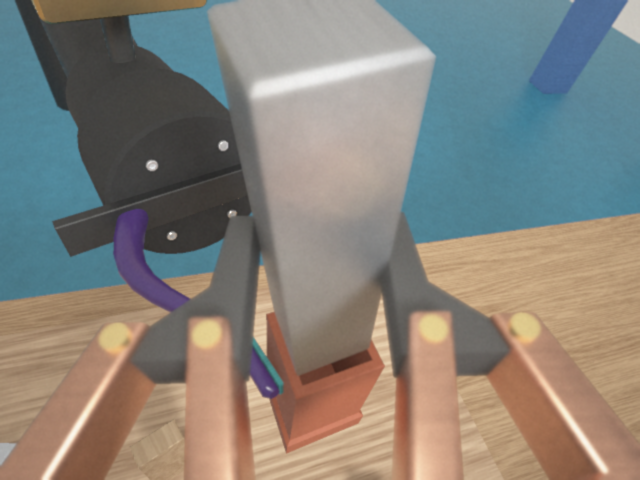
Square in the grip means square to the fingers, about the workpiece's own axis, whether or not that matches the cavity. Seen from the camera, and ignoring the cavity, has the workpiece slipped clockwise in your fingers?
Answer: No
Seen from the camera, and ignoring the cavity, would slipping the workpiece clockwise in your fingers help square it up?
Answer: Yes
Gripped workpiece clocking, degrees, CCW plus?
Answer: +20°
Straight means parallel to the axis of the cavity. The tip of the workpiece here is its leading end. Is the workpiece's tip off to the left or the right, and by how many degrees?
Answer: The right, 6°
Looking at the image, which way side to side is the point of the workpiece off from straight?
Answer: Right
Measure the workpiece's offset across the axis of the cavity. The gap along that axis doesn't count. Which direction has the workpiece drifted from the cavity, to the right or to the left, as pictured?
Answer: It has drifted to the left.
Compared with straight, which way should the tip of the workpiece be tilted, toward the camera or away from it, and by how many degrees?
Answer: Toward the camera, 4°
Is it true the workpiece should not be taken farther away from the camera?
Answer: No
